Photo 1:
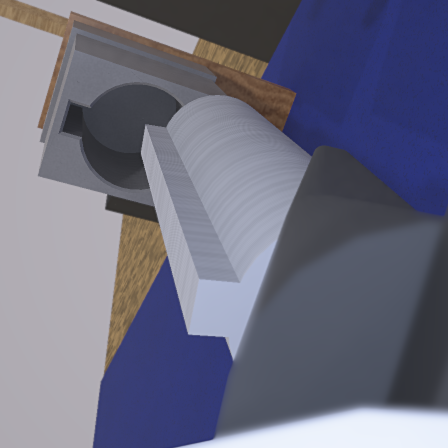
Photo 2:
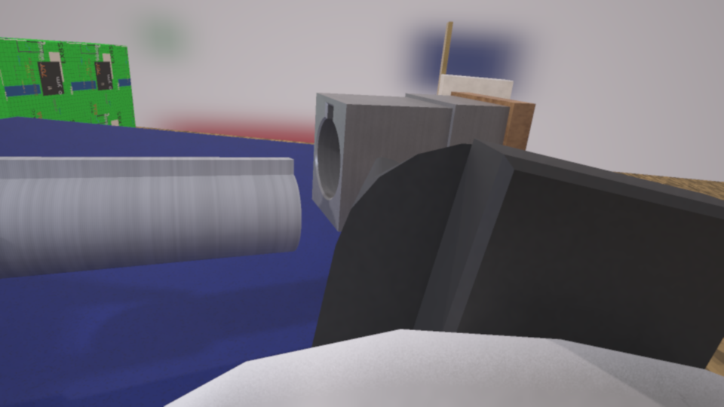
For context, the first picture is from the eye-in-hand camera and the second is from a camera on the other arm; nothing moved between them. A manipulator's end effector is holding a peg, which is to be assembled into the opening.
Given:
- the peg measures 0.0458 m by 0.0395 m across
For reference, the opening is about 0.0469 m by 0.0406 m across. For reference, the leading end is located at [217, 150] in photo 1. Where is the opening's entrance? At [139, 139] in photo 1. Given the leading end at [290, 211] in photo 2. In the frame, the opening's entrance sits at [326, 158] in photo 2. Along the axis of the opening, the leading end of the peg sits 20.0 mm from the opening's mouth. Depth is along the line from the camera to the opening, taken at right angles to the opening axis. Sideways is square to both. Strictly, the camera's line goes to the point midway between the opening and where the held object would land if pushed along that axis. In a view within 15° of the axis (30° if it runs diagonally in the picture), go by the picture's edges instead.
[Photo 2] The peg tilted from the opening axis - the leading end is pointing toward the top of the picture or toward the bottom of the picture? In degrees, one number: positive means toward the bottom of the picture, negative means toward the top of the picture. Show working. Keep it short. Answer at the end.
Leading end at [290, 211]
50 mm back along its center line: [179, 217]
If it were straight, that would be at [179, 218]
The difference has a component of 1.4 px toward the top of the picture
At about 2.24 px/mm, that's 1.4 / 2.24 = 0.6 mm
Its back end leans asin(0.6 / 50) = 1° that way, so its leading end points toward the bottom of the picture
Final answer: 1
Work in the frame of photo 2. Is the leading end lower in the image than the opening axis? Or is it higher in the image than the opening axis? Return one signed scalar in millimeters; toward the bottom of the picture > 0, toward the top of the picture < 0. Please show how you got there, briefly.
Leading end at [290, 211], opening at [326, 158]
Gap along the axis ≈ 20.0 mm
Pushed straight in, it lands at [329, 208]
Its miss has a component of 50.4 px toward the bottom of the picture
Scale that way ≈ 1.96 px/mm
Offset = 50.4 / 1.96 = 25.7 mm
Final answer: 25.7
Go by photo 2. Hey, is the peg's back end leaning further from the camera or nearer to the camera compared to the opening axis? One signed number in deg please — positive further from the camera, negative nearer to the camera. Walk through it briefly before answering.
If it were straight, the peg would be seen about 78° from end-on
It's seen about 76° from end-on
Its back end leans 78 - 76 = 2° nearer to the camera, so its leading end points further from the camera
Final answer: -2
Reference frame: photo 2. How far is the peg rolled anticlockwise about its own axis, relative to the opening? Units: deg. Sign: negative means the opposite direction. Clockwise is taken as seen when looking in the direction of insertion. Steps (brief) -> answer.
Across its leading end, its midline runs from [290, 255] to [290, 165]
Matched to the opening, that would run from [288, 253] to [292, 166]
So it's rolled about 8° anticlockwise
Final answer: 8
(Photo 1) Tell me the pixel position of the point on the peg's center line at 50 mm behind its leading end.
[245, 190]
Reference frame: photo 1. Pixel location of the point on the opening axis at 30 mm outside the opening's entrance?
[145, 161]
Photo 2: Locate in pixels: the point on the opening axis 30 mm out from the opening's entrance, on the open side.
[267, 159]
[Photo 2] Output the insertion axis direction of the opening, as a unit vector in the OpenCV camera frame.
[0.93, -0.06, 0.38]
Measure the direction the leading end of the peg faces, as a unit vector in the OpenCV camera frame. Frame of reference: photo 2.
[0.91, -0.04, 0.40]
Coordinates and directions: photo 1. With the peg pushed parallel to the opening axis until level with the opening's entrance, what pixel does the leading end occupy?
[207, 136]
